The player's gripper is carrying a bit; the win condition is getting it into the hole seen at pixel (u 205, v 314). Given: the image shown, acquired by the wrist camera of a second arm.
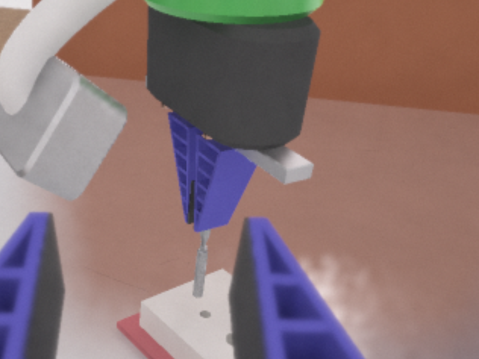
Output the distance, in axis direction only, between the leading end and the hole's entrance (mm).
6.2 mm
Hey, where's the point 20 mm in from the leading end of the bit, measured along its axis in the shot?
(201, 261)
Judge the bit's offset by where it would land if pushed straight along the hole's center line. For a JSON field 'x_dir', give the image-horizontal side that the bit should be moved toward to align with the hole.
right
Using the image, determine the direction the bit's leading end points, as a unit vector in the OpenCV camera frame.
[-0.05, 0.84, 0.54]
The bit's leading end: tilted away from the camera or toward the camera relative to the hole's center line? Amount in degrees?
toward, 5 deg
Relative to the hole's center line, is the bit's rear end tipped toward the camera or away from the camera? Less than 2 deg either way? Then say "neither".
away
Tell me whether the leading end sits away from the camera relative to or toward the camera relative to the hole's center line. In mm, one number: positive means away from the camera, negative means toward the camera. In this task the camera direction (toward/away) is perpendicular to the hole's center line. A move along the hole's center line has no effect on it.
6.4
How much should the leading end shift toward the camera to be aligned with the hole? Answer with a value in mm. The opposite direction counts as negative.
6.4
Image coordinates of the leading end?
(197, 295)
